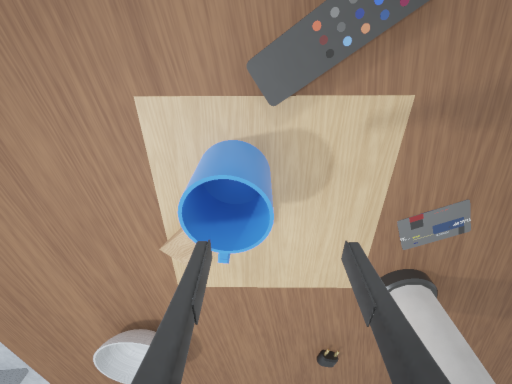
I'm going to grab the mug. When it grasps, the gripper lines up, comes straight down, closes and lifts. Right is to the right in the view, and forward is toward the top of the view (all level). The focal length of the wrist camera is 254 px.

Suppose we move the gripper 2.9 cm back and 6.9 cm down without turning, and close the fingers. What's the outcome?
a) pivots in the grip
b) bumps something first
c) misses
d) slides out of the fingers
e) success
c

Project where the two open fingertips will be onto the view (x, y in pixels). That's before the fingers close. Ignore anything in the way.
(228, 217) and (313, 218)

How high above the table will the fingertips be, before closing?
9.4 cm
